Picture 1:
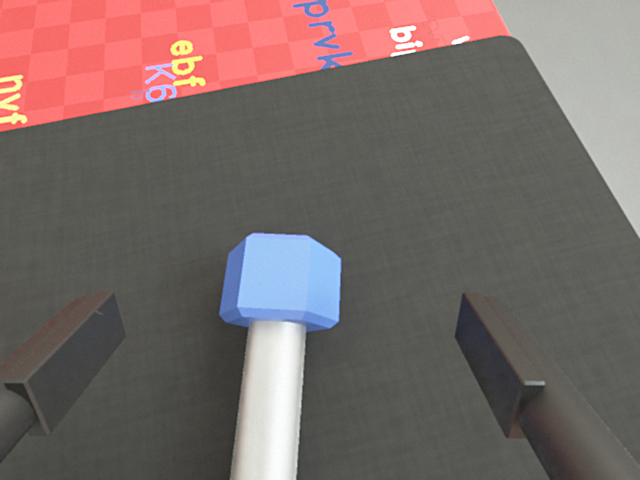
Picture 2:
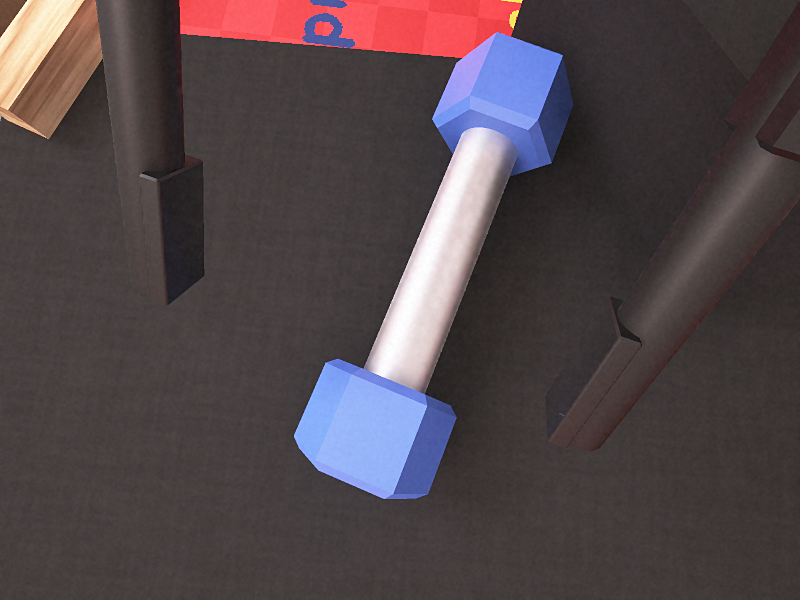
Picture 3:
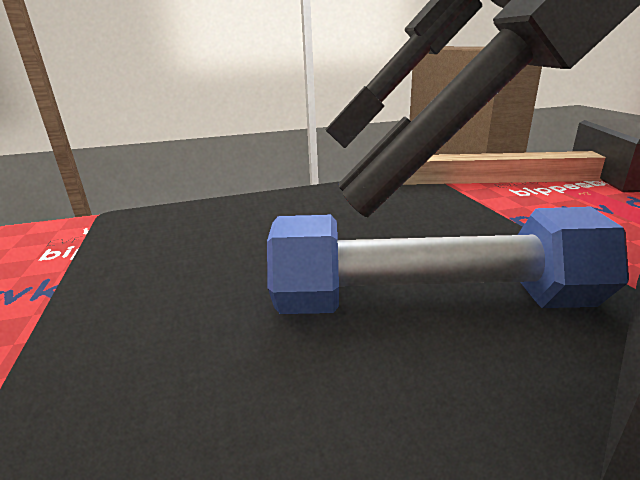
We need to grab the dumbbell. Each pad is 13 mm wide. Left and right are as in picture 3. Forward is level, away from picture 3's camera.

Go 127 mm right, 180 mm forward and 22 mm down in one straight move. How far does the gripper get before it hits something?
All the way
